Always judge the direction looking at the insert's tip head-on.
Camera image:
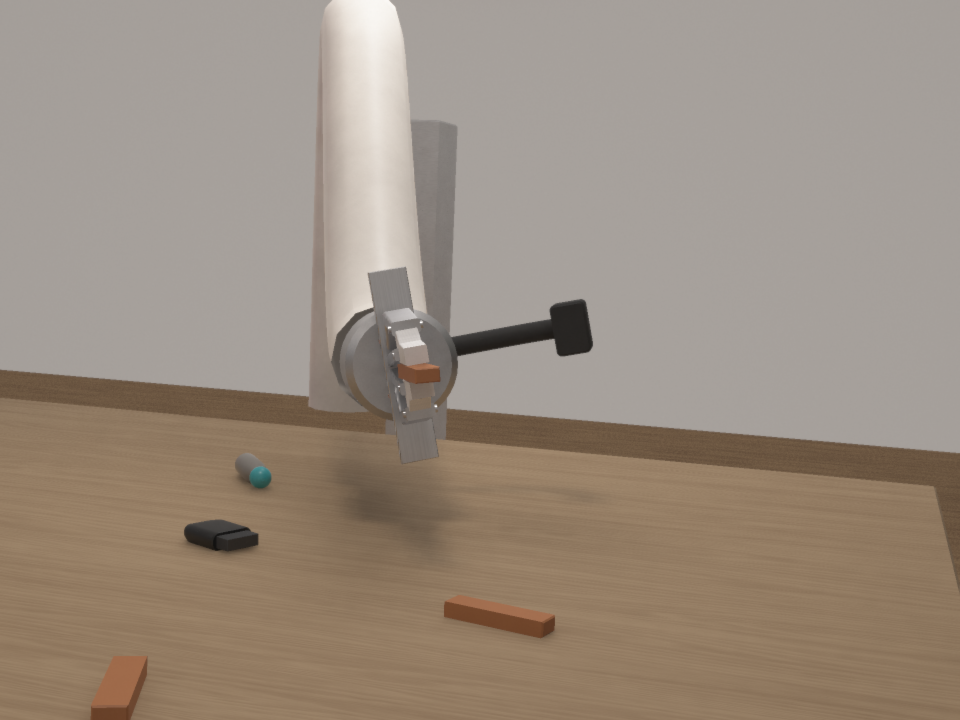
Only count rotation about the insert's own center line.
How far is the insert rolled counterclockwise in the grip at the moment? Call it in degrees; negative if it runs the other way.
-6
